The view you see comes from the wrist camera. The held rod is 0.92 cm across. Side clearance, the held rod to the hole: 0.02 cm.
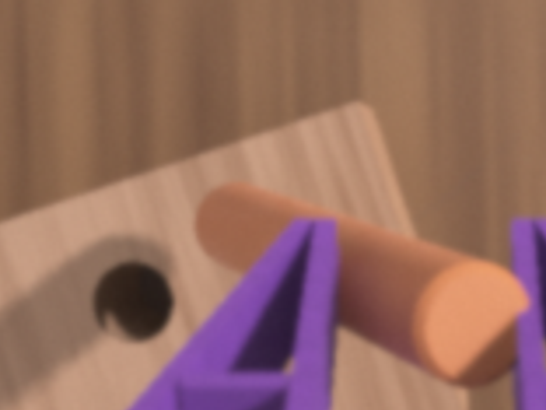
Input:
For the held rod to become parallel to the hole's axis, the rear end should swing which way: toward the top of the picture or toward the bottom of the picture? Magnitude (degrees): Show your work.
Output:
Tip at (234, 223)
50 mm back along its center line: (386, 288)
If it were straight, that would be at (156, 248)
The difference has a component of 42.3 px toward the bottom of the picture
At about 12.36 px/mm, that's 42.3 / 12.36 = 3.4 mm
Its rear end leans asin(3.4 / 50) = 4° that way, so its tip points toward the top of the picture
Answer: up, 4°
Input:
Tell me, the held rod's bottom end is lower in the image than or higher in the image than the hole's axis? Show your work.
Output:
Tip at (234, 223), hole at (133, 302)
Gap along the axis ≈ 13.1 mm
Pushed straight in, it lands at (249, 219)
Its miss has a component of 83.5 px toward the top of the picture
Scale that way ≈ 8.62 px/mm
Offset = 83.5 / 8.62 = 9.7 mm
Answer: higher
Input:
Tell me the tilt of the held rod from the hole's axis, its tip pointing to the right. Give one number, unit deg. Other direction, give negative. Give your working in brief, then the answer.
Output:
Tip at (234, 223)
50 mm back along its center line: (386, 288)
If it were straight, that would be at (156, 248)
The difference has a component of 224.9 px to the right
At about 12.37 px/mm, that's 224.9 / 12.37 = 18.2 mm
Its rear end leans asin(18.2 / 50) = 21° that way, so its tip points to the left
Answer: -21
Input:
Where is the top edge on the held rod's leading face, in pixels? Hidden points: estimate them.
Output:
(235, 187)
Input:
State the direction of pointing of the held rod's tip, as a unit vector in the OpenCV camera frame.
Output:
[-0.36, -0.10, 0.93]
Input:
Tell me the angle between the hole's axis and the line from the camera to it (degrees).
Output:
11°
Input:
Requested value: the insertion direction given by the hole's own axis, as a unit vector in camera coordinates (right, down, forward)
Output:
[0.00, -0.03, 1.00]
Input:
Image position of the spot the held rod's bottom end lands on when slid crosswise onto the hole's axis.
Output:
(111, 312)
